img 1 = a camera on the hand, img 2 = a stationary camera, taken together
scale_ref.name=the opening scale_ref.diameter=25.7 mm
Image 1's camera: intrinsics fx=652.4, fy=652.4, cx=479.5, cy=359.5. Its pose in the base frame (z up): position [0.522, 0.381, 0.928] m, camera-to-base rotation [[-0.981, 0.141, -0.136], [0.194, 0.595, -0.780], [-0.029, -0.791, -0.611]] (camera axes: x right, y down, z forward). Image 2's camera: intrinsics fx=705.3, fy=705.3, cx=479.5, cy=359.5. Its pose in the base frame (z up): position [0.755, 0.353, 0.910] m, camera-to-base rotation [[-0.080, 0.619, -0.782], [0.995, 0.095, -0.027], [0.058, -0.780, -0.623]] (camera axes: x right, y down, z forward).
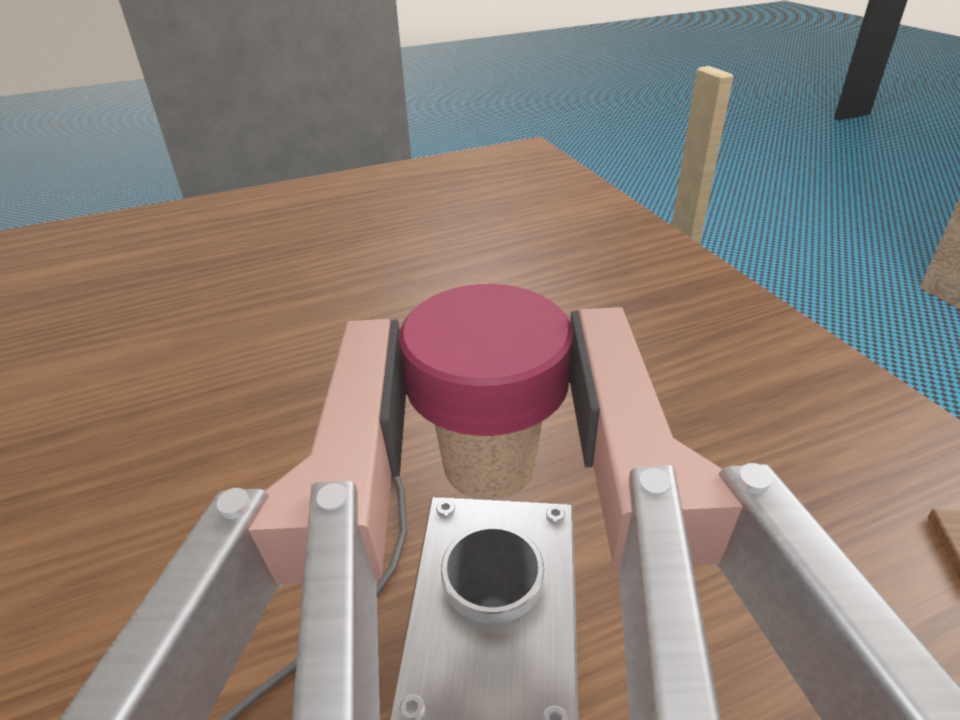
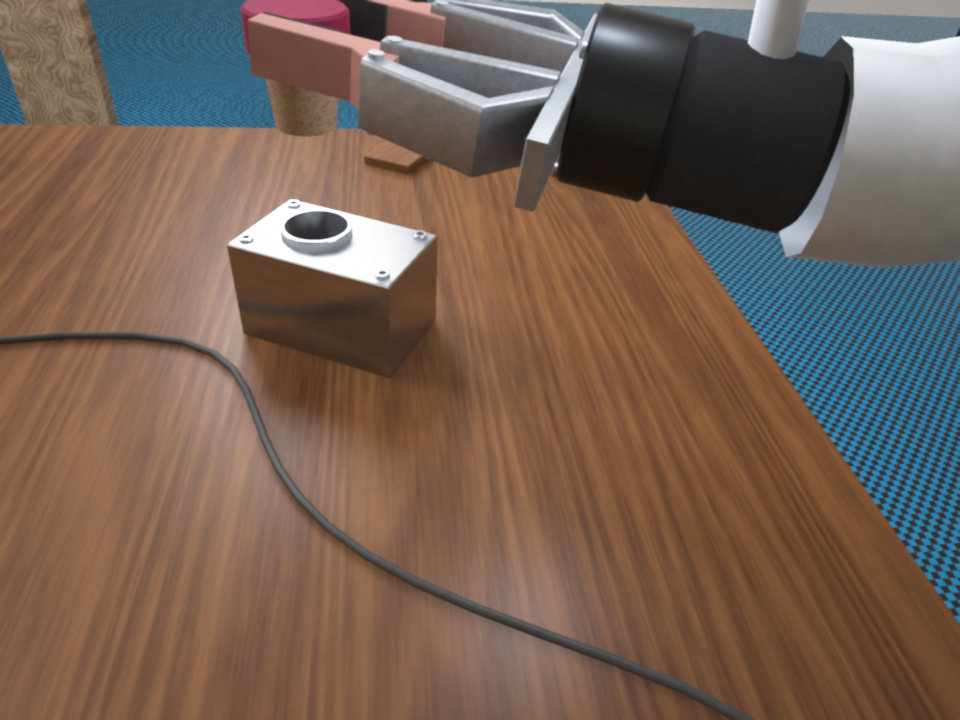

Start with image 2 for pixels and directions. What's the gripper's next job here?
It's lined up and straight, so push it straight in.

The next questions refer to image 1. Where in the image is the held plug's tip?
(489, 463)

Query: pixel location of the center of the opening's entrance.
(492, 565)

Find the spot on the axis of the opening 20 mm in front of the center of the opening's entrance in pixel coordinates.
(491, 519)

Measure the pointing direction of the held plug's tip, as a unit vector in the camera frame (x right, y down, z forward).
[0.03, 0.79, 0.61]

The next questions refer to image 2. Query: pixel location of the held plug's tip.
(306, 125)

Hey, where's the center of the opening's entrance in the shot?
(316, 225)

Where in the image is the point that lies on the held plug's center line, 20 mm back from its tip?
(301, 69)

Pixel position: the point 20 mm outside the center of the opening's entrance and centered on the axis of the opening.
(311, 178)

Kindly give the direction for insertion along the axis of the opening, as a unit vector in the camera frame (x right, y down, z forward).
[-0.06, 0.78, 0.62]

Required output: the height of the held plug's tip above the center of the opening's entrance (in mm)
41.2

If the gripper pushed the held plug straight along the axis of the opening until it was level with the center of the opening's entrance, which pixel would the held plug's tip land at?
(316, 224)

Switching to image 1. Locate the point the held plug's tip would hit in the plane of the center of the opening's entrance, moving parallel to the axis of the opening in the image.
(492, 565)
